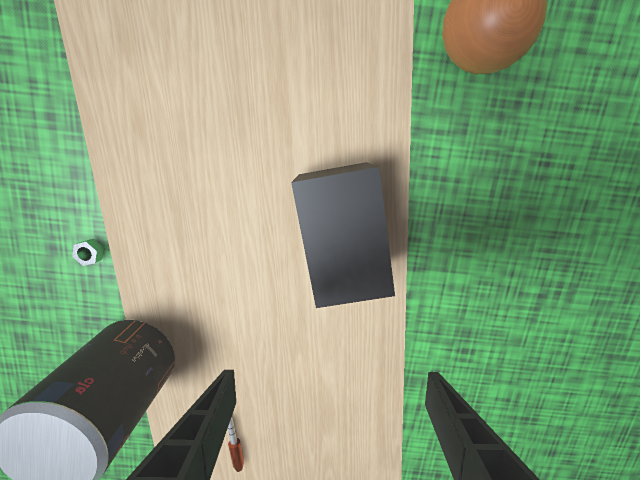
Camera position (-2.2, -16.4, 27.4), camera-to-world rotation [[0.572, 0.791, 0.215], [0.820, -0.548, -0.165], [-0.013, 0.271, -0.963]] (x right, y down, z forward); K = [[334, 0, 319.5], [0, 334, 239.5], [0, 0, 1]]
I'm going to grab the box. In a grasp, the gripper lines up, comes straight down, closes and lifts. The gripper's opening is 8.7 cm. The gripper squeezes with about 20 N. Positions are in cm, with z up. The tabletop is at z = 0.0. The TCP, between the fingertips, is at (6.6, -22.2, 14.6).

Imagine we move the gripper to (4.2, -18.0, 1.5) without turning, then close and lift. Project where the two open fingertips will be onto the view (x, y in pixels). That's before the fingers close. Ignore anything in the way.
(299, 225) and (408, 226)

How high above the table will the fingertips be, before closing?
1.5 cm

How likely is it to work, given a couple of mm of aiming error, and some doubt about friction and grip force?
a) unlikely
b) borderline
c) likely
c
